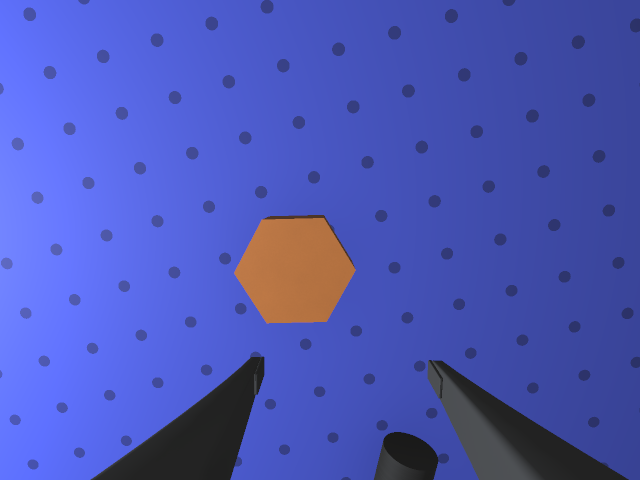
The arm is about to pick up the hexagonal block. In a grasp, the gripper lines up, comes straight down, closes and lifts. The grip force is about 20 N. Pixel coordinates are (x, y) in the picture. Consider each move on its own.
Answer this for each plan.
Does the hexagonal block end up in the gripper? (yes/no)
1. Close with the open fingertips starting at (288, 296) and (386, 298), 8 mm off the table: no
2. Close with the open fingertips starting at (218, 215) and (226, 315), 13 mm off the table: no
